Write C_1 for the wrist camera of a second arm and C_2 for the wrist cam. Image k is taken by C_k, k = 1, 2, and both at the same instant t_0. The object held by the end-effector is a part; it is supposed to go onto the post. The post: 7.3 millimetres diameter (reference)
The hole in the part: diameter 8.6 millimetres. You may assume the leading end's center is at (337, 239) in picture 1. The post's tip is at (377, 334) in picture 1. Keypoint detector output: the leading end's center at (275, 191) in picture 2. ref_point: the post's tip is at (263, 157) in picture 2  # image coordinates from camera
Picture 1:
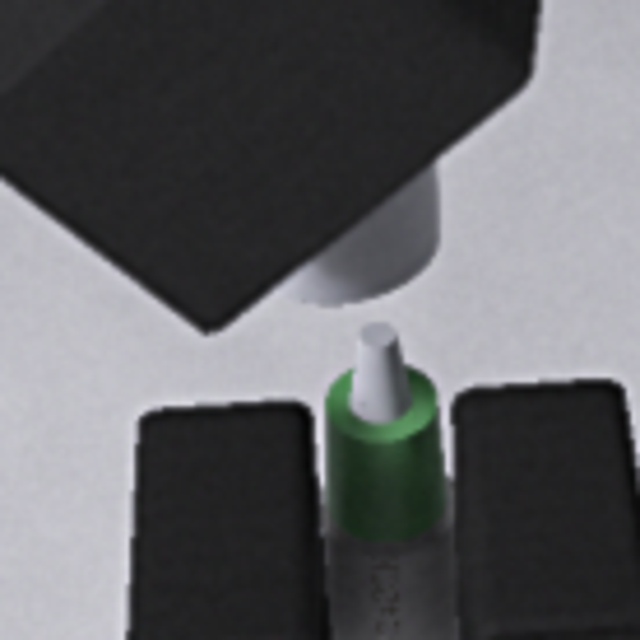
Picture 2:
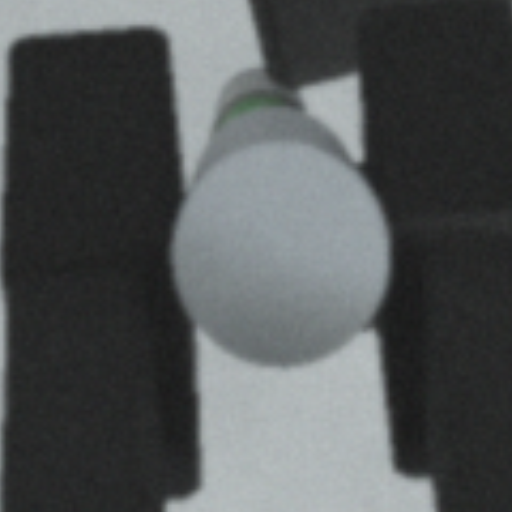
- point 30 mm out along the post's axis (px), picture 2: (265, 193)
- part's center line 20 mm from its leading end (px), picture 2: (277, 219)
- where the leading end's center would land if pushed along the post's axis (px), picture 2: (274, 182)
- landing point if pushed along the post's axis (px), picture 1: (344, 340)
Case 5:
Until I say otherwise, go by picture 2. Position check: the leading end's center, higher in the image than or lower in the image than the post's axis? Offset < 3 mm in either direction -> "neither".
neither
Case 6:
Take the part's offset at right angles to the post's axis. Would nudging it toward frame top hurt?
No
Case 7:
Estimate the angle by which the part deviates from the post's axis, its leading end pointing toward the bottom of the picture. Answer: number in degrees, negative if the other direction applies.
0
